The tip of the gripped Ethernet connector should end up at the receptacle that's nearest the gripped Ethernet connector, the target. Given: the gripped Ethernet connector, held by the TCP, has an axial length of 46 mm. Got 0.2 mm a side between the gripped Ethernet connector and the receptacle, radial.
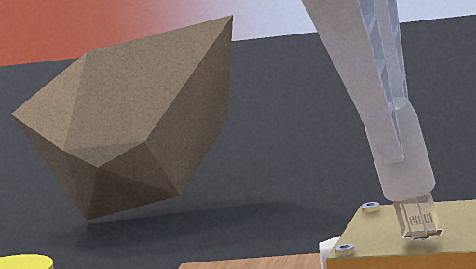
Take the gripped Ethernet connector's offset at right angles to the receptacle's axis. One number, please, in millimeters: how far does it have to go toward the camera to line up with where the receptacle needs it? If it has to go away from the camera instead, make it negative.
-3.7 mm
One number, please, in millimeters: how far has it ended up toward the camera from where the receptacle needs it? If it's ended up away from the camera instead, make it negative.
+3.7 mm
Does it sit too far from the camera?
No.
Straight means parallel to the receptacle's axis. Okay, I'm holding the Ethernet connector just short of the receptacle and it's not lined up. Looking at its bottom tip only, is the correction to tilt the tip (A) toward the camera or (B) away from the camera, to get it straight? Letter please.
A
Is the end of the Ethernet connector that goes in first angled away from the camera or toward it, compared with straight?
away
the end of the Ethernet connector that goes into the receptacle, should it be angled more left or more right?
left
